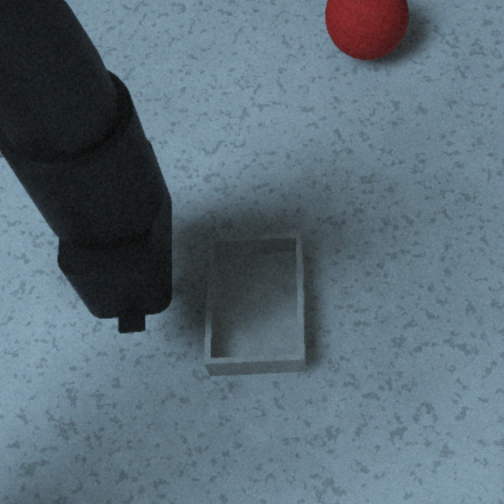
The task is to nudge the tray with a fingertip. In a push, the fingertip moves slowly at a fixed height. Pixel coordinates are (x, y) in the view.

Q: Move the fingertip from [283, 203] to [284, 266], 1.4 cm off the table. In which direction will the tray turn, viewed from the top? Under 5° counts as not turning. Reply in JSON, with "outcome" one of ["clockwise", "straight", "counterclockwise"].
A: {"outcome": "clockwise"}
